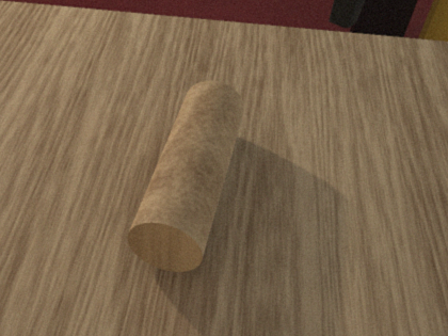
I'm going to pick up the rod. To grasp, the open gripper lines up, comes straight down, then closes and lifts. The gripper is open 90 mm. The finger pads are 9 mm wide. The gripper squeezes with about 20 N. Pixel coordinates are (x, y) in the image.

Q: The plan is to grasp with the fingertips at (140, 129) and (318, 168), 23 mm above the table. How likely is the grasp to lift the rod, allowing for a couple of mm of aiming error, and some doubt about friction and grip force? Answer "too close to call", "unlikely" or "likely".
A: too close to call
